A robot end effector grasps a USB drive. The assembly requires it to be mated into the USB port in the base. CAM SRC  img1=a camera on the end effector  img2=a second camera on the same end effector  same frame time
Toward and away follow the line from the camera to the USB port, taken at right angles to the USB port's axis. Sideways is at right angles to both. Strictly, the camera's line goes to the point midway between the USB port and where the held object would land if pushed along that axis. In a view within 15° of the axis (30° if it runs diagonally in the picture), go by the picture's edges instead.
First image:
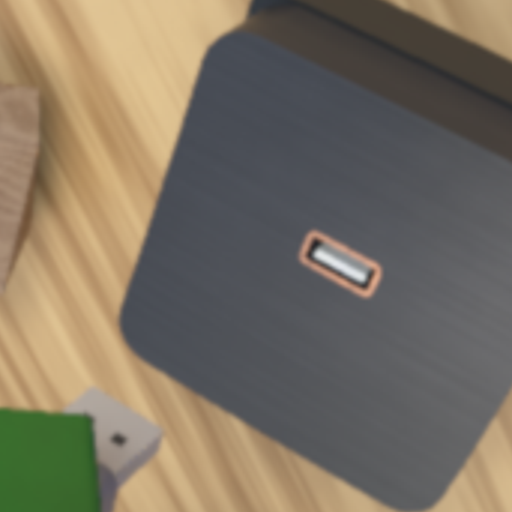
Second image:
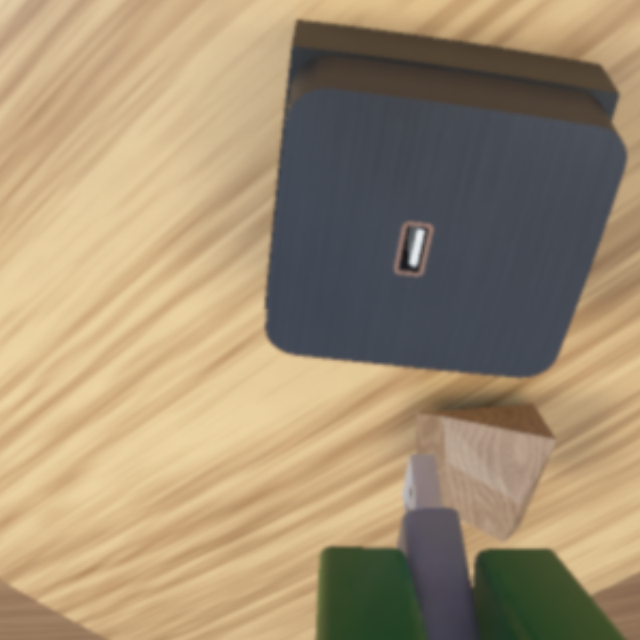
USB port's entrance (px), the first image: [340, 263]

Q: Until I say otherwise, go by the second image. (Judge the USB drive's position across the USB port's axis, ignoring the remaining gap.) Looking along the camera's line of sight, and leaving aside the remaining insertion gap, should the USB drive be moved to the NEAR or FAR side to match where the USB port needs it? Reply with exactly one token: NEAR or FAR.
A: NEAR

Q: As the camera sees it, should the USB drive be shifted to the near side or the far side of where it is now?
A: the near side
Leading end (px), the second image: [418, 474]
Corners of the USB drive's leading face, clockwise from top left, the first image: [92, 384], [165, 428], [159, 451], [88, 406]
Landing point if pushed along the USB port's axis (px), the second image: [404, 277]
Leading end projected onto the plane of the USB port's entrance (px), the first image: [301, 239]
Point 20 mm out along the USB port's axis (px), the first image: [293, 319]

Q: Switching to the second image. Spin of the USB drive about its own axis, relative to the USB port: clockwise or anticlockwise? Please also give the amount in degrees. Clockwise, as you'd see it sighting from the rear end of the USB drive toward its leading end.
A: 5.0° anticlockwise

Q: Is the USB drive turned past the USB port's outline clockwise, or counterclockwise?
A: counterclockwise
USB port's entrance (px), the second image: [413, 249]
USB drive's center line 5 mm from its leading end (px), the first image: [103, 437]
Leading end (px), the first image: [126, 417]
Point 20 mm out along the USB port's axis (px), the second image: [418, 305]
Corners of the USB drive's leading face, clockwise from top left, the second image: [408, 454], [434, 453], [426, 492], [401, 493]

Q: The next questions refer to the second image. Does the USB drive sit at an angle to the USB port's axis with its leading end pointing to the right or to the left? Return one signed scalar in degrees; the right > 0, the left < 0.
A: -3.8

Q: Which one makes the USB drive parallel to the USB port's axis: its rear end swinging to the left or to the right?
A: Left

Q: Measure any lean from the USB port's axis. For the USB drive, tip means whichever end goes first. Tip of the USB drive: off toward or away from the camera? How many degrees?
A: Toward, 4.7°

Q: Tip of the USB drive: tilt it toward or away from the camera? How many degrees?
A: Away, 4.7°

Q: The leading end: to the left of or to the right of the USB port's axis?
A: Left
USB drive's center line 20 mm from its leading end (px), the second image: [431, 572]
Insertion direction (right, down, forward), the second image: [0.03, -0.56, 0.83]

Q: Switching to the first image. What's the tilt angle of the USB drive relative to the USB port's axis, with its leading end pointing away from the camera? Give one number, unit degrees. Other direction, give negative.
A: -5.6
